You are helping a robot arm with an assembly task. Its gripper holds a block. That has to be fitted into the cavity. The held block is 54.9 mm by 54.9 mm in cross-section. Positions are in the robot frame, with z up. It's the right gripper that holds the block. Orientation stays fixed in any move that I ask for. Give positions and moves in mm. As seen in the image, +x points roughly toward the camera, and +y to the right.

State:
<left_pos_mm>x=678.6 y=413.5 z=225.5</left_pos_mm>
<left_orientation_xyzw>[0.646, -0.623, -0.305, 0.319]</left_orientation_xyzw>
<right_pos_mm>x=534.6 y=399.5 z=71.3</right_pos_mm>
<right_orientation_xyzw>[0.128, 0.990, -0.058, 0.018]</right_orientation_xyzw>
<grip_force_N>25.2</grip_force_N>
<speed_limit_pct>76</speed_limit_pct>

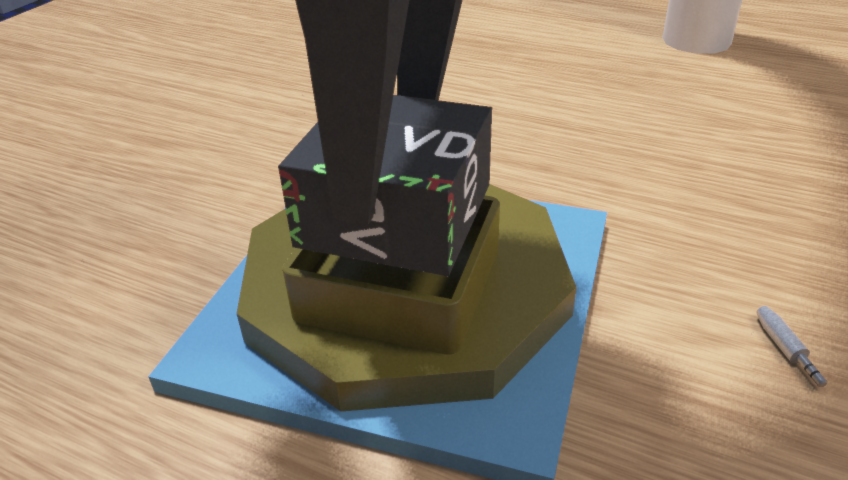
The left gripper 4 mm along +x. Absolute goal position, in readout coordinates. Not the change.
x=682.6 y=413.5 z=225.5
